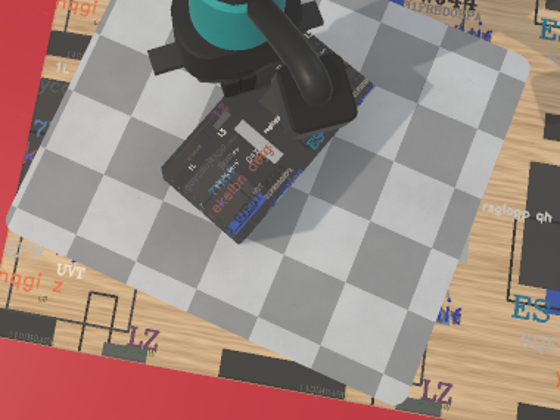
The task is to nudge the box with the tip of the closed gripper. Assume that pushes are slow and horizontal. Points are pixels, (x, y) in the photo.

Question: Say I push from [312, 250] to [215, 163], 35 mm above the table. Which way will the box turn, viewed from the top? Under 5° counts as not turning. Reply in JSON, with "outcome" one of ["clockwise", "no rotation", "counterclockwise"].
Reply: {"outcome": "clockwise"}
